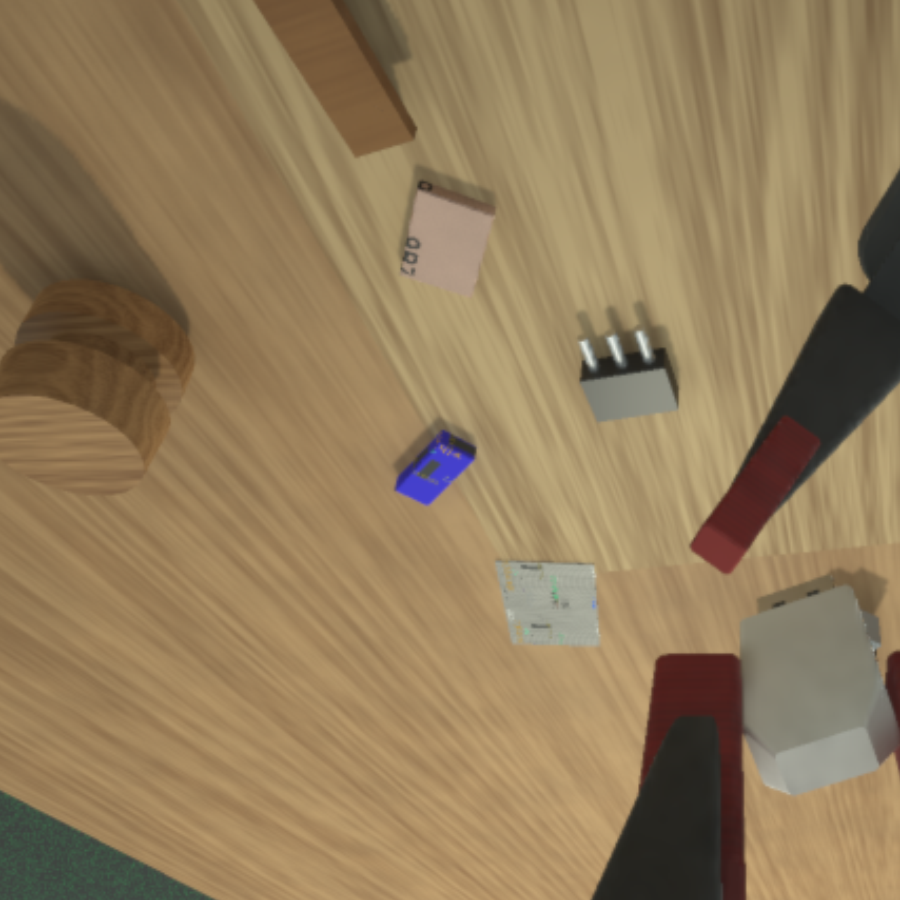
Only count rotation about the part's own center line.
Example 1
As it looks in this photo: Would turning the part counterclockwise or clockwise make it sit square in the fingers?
Clockwise
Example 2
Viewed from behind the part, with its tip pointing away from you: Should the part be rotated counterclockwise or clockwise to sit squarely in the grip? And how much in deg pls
19.0 deg clockwise
